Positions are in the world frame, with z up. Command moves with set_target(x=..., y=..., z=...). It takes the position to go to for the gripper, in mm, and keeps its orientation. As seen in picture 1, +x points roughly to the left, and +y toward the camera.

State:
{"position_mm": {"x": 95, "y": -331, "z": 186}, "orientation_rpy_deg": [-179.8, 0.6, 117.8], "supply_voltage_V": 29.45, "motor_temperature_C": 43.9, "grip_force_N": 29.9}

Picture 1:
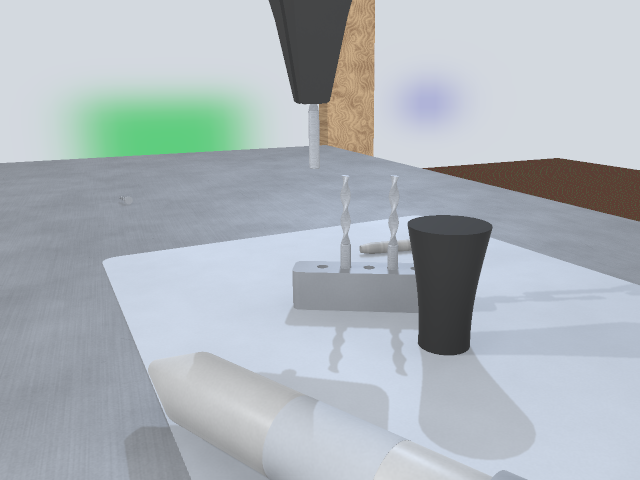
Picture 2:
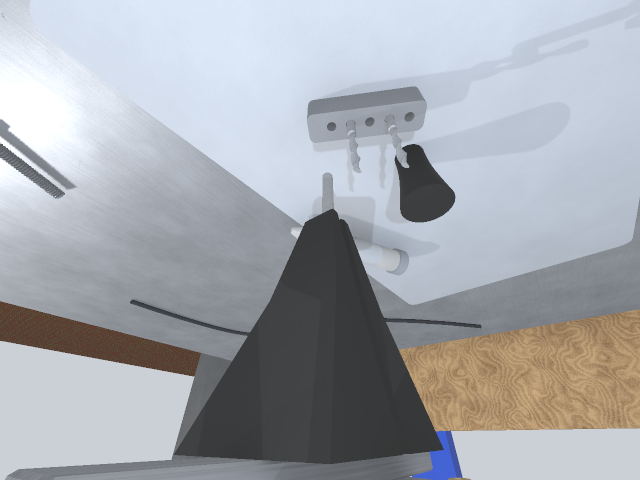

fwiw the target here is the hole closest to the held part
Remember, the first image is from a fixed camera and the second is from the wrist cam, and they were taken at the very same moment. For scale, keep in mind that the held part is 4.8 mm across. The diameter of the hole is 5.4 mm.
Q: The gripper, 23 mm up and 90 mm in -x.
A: set_target(x=5, y=-331, z=209)
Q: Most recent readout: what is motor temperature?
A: 43.9 C
